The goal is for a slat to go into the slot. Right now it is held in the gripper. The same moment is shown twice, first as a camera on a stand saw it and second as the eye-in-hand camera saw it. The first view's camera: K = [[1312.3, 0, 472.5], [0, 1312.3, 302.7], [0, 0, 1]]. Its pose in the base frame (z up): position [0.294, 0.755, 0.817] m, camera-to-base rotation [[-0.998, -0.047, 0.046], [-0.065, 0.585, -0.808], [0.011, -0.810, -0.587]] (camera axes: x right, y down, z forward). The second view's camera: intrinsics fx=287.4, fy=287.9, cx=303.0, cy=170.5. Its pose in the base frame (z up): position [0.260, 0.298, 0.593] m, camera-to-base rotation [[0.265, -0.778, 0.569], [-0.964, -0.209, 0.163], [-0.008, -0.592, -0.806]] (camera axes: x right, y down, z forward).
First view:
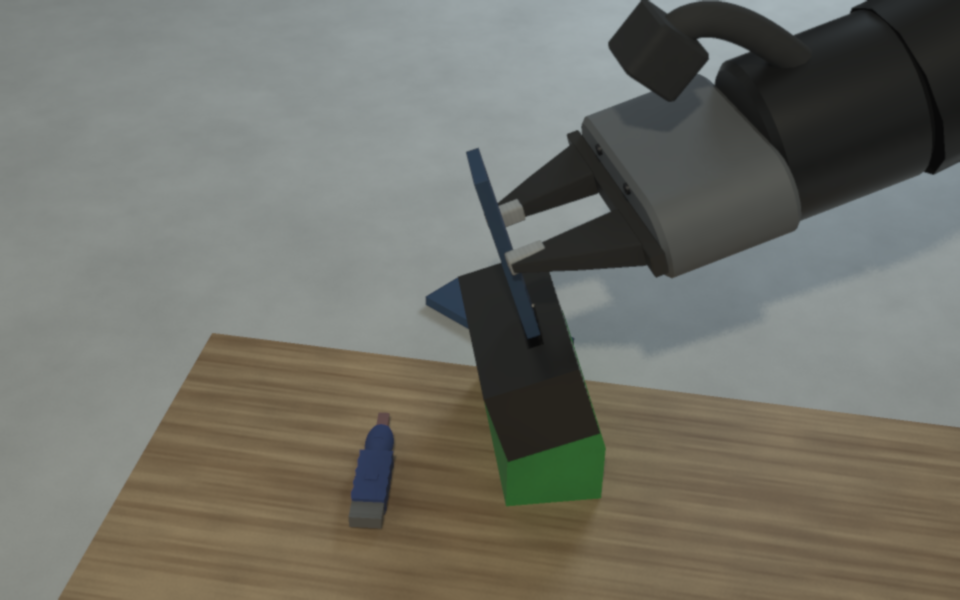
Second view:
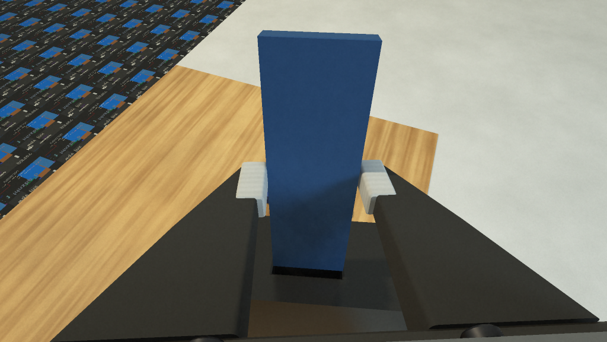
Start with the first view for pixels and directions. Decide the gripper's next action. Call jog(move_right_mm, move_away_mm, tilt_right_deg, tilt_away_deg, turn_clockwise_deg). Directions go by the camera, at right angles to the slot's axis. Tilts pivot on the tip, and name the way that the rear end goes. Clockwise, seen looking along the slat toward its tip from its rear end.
jog(-0.4, -0.3, 0, 0, 0)
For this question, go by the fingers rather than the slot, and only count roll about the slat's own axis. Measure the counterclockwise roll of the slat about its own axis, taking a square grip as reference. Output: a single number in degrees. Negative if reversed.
-7
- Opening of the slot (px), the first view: (530, 326)
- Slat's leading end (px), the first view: (529, 318)
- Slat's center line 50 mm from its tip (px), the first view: (496, 225)
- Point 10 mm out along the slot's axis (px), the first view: (524, 308)
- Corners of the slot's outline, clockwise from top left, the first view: (518, 310), (533, 305), (543, 343), (528, 347)
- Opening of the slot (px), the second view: (307, 268)
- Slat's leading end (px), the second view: (308, 262)
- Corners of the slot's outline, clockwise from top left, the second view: (274, 258), (341, 263), (342, 278), (271, 272)
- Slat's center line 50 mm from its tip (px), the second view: (313, 150)
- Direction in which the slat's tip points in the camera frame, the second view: [-0.02, 0.80, 0.59]
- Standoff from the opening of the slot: 4 mm
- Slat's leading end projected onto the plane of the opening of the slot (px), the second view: (308, 268)
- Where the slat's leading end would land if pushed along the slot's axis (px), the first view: (531, 325)
